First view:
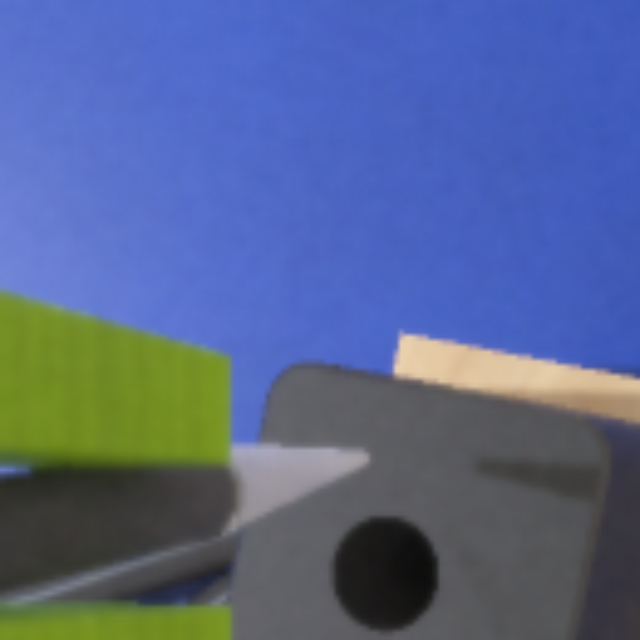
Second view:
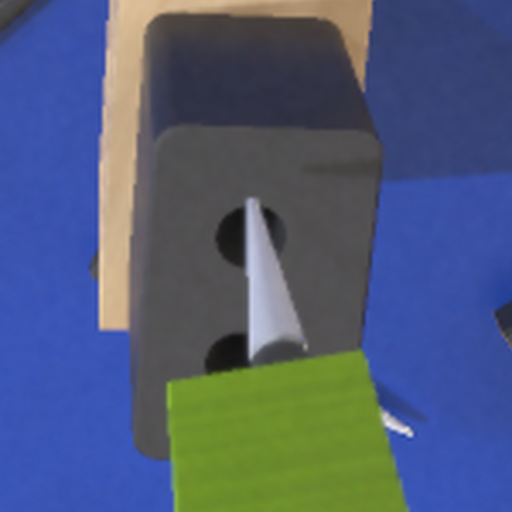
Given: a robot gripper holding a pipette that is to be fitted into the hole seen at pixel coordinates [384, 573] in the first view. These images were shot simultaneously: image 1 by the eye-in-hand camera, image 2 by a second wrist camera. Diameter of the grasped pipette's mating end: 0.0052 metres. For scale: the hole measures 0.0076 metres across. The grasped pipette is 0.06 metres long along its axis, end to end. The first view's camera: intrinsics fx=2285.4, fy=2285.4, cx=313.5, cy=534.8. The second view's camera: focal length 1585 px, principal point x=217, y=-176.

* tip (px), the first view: x=360, y=458
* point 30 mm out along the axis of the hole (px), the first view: x=171, y=582
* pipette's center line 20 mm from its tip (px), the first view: x=220, y=487
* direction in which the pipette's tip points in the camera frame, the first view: [0.40, -0.11, 0.91]
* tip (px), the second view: x=251, y=201
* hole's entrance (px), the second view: x=251, y=237
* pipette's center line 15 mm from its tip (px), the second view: x=269, y=300
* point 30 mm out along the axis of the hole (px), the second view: x=283, y=421
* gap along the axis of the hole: 5.3 mm
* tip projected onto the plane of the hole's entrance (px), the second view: x=247, y=175
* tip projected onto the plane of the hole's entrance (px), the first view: x=392, y=461
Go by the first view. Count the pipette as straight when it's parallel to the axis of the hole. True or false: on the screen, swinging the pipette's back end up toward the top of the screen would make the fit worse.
False
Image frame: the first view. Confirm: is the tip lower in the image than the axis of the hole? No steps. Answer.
no
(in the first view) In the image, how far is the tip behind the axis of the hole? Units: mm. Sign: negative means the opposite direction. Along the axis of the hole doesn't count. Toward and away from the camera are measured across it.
-0.4
